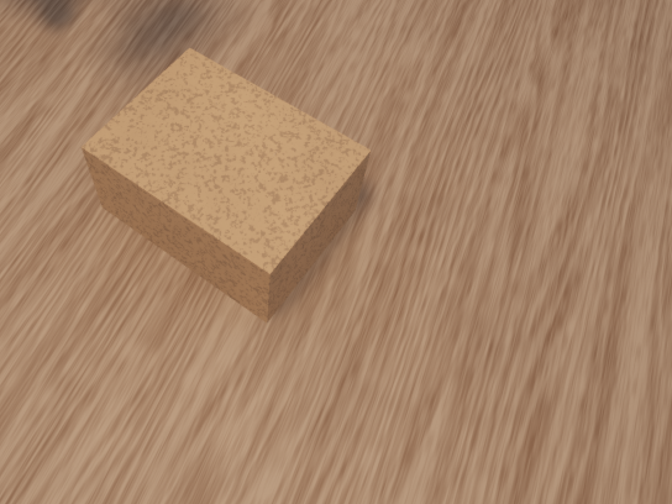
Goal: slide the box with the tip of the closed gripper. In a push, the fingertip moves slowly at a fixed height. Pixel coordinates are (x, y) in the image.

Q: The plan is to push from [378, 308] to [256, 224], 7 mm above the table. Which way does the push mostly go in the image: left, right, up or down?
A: left

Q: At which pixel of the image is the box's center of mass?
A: [227, 181]

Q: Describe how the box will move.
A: It slides along with almost no turn.
